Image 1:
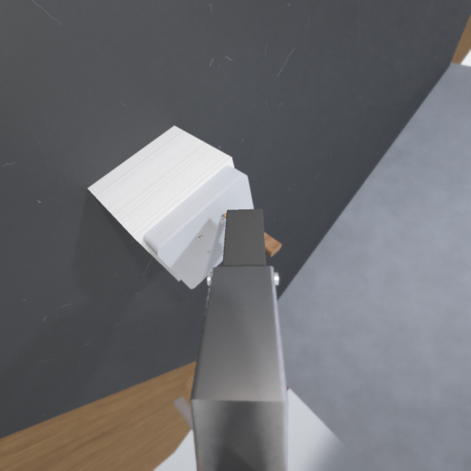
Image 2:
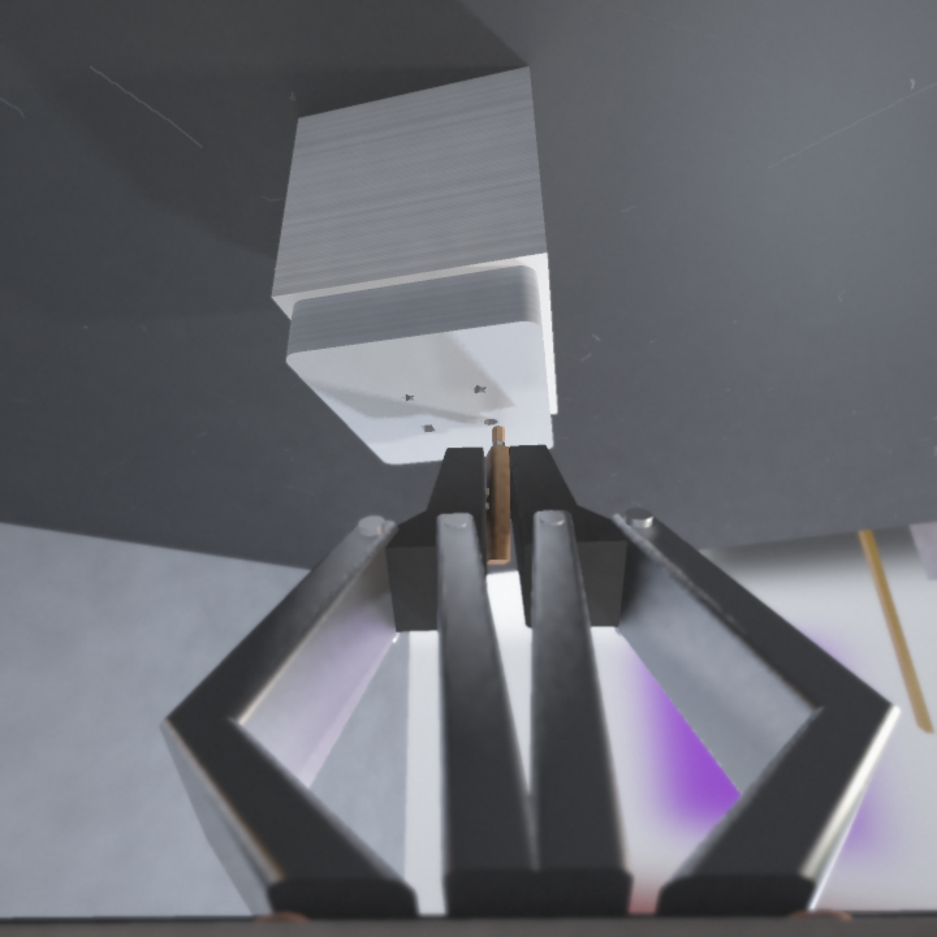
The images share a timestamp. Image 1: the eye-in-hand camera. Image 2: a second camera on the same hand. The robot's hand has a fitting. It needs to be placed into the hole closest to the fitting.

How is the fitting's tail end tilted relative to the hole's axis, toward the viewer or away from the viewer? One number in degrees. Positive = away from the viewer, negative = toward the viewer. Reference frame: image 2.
2
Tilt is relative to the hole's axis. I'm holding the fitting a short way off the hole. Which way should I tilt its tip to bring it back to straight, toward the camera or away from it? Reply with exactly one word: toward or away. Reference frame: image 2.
away
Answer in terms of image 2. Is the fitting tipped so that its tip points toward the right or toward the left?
Its tip points toward the right.
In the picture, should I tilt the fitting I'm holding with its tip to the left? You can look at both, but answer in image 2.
Yes
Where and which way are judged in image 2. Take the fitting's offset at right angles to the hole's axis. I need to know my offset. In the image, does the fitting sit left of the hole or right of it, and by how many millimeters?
Right of it, 2.2 mm
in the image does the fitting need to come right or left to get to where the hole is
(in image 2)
left
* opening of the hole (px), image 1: (222, 217)
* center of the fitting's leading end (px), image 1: (225, 214)
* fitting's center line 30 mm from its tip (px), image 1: (266, 243)
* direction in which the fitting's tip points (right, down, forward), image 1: [-0.73, -0.54, 0.42]
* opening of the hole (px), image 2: (490, 422)
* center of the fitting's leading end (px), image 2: (498, 428)
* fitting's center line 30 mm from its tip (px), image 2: (497, 535)
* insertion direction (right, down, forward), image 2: [-0.02, -0.94, 0.35]
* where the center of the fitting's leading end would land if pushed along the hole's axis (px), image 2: (498, 423)
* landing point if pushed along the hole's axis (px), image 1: (223, 213)
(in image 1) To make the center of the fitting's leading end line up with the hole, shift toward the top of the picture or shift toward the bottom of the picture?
down
